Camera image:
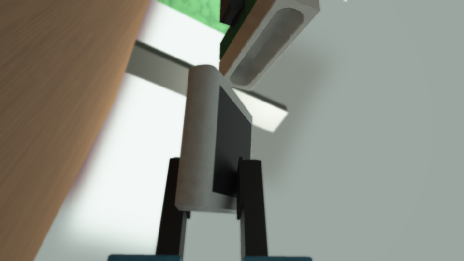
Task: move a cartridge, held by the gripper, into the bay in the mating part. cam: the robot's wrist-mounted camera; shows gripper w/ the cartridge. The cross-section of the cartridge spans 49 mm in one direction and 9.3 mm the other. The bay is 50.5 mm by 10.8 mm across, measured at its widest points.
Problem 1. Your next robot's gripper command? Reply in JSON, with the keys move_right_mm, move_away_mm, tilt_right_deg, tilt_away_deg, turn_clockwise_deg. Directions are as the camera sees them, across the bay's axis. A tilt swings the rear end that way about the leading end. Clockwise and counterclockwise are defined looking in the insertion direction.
{"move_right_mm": 13.2, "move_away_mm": 7.5, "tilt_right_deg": 3, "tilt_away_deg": -9, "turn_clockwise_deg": 39}
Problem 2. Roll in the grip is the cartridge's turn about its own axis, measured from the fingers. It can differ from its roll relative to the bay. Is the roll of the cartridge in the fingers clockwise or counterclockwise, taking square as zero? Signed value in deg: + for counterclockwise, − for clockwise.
20
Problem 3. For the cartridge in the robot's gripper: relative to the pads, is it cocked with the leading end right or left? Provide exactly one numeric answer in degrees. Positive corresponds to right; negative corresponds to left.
2
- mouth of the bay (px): (261, 53)
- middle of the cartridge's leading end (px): (226, 95)
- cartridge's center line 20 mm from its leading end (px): (222, 150)
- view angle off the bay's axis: 52°
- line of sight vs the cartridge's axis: 68°
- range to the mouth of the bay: 12.9 cm
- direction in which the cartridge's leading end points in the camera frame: [0.05, -0.96, 0.28]
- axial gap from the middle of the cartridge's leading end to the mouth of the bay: 24.0 mm
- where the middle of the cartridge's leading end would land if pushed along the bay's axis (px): (227, 41)
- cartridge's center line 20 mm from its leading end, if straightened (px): (225, 148)
